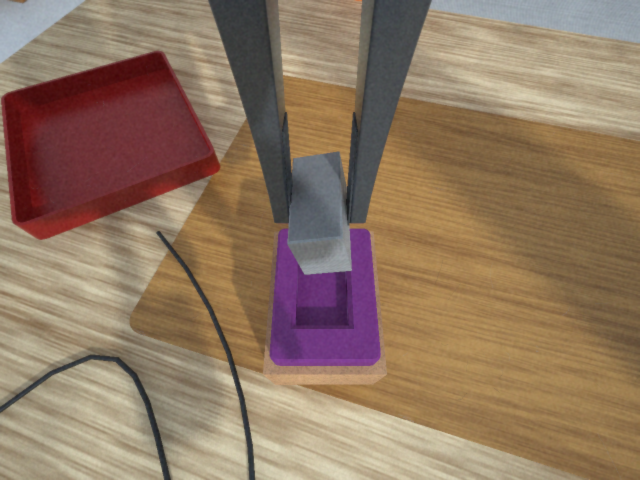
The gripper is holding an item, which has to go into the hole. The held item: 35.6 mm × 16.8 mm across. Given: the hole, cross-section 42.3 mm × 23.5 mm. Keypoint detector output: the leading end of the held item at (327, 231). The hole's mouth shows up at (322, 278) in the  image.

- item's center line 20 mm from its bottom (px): (316, 198)
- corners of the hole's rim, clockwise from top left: (298, 239), (345, 239), (349, 324), (295, 324)
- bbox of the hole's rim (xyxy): [295, 239, 349, 324]
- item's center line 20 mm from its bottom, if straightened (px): (329, 199)
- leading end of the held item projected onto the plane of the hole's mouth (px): (326, 268)

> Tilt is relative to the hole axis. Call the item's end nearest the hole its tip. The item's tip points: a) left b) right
b

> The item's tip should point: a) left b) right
a

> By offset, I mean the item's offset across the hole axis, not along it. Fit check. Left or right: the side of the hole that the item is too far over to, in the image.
Right

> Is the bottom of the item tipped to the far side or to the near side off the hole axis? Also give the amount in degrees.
near side, 2 degrees

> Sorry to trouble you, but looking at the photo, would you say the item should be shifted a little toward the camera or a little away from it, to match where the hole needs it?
toward
